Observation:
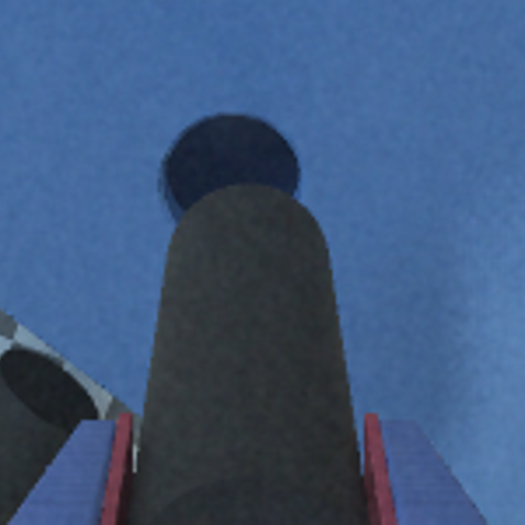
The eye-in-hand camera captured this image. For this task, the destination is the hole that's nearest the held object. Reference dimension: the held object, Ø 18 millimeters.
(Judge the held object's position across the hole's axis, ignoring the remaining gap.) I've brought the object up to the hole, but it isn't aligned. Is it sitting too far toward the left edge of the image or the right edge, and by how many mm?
The right edge, 2.0 mm

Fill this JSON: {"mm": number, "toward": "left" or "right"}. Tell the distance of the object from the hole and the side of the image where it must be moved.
{"mm": 2.0, "toward": "left"}

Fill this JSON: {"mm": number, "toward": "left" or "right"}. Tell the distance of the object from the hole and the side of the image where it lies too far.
{"mm": 2.0, "toward": "right"}

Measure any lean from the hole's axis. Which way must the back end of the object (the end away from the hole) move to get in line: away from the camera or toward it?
Away from the camera

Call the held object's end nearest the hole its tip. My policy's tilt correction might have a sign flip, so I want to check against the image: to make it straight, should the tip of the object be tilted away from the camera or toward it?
The tip should be tilted toward the camera.

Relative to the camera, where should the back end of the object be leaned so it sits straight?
Away from the camera

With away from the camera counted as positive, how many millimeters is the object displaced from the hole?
-3.9 mm

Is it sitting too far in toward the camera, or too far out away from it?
Too far in toward the camera

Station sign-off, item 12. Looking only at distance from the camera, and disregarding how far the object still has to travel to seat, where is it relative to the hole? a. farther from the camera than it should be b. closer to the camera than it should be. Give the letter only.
b
